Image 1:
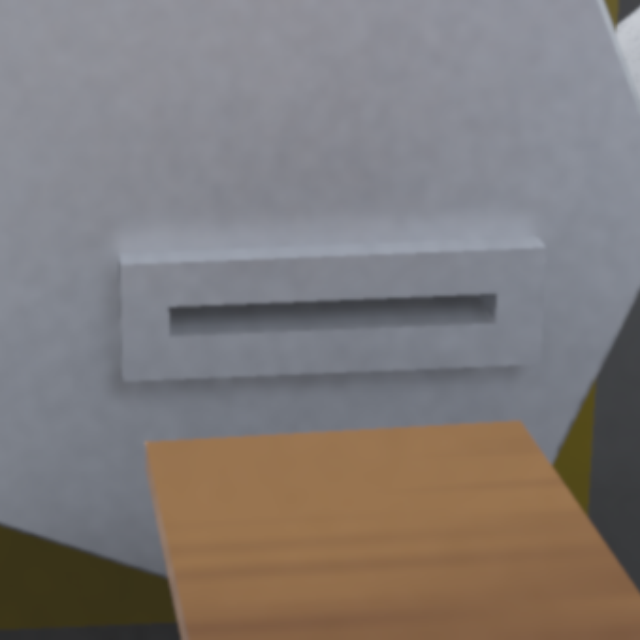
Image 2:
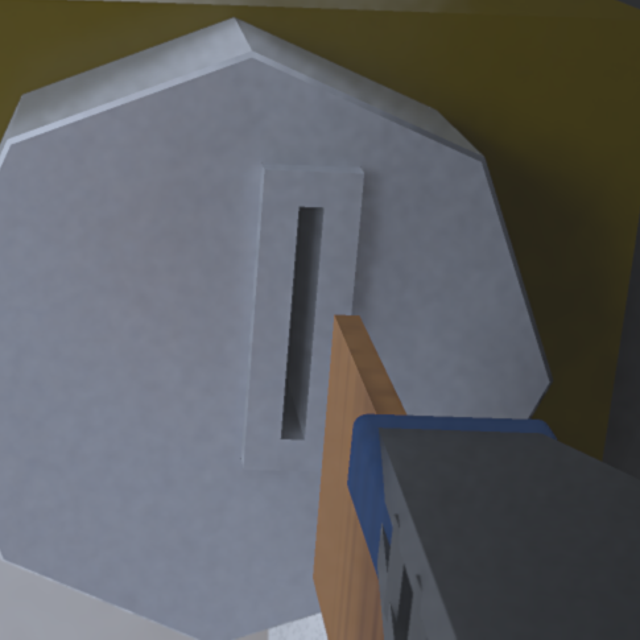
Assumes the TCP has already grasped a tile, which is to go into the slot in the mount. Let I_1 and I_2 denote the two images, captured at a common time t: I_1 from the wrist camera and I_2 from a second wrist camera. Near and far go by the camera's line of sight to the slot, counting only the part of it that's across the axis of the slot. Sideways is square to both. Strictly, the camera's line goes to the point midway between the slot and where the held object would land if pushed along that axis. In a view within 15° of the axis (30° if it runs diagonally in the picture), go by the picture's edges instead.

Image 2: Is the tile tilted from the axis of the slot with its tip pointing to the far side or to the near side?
Far side
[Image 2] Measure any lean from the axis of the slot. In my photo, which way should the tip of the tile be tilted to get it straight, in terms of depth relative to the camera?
Toward the camera
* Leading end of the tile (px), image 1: [333, 444]
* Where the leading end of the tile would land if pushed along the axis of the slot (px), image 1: [288, 323]
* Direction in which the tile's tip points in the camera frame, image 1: [-0.05, -0.27, 0.96]
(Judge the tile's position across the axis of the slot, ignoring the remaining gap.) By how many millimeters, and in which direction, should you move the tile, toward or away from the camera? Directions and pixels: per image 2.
3.8 mm toward the camera
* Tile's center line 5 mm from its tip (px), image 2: [343, 472]
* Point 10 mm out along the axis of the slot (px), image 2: [314, 362]
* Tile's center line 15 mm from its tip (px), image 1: [379, 549]
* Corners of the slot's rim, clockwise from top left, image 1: [168, 306], [497, 293], [495, 323], [169, 336]
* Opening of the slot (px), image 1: [332, 315]
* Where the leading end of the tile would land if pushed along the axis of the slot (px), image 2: [304, 357]
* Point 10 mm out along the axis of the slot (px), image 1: [354, 364]
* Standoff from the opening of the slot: 22.1 mm
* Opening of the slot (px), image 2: [301, 326]
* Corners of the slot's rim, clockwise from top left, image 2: [298, 206], [324, 207], [304, 440], [280, 439]
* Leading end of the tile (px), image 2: [335, 449]
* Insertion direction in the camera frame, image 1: [-0.02, -0.28, 0.96]
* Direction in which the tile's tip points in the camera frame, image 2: [0.03, -0.23, 0.97]
